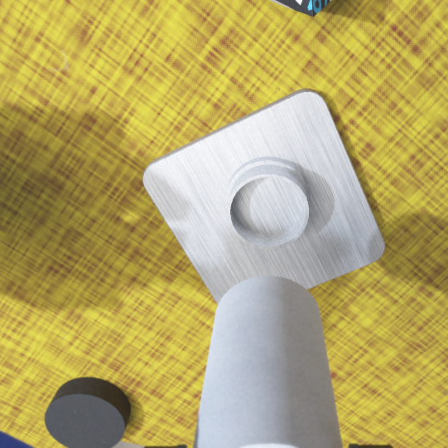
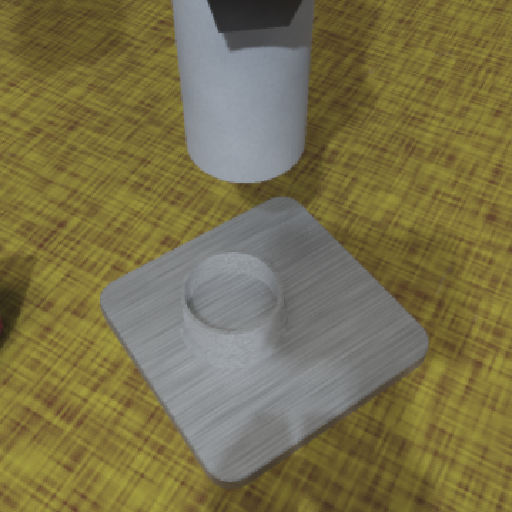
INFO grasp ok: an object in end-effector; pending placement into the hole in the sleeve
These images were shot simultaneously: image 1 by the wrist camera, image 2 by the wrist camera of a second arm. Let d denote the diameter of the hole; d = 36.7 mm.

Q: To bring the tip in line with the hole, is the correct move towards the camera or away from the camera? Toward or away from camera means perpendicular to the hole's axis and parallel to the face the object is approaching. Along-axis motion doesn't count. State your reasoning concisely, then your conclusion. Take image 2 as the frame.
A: Image 2: tip at (245, 139), hole at (231, 290)
Image 1: tip at (268, 321), hole at (268, 213)
Let g be the gap along the axis, d the offset away from image 2's camera, and s the offset to the right in image 2
s ≈ 6.4 mm
In image 2 it looks 45.2 mm out along the axis: 0.57 g + 0.82 d - 0.02 s = 45.2
In image 1 it looks 0.0 mm across the axis (right is positive): 0.99 d - 0.12 s = 0.0
Solving: g = 78.4 mm, d = 0.8 mm
So: towards

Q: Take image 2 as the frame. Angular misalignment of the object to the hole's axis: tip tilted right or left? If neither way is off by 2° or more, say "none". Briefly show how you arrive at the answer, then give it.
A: Tip at (245, 139)
30 mm back along its center line: (244, 59)
If it were straight, that would be at (244, 59)
The difference has a component of 0.0 px left
At about 3.66 px/mm, that's 0.0 / 3.66 = 0.0 mm
Its tail end leans asin(0.0 / 30) = 0° that way
So: none

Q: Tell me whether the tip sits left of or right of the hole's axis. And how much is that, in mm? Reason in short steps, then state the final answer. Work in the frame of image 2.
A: Tip at (245, 139), hole at (231, 290)
Gap along the axis ≈ 78.1 mm
Pushed straight in, it lands at (248, 287)
Its miss has a component of 16.7 px right
Scale that way ≈ 2.59 px/mm
Offset = 16.7 / 2.59 = 6.4 mm
So: 6.4 mm right
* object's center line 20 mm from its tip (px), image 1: (268, 361)
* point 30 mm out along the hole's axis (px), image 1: (268, 240)
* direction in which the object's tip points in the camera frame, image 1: [-0.01, -0.42, 0.91]
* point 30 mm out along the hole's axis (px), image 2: (229, 241)
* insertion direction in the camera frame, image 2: [0.02, 0.65, 0.76]
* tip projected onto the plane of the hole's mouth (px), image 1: (268, 225)

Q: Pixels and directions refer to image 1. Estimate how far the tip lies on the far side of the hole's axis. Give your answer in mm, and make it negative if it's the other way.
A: 6.5
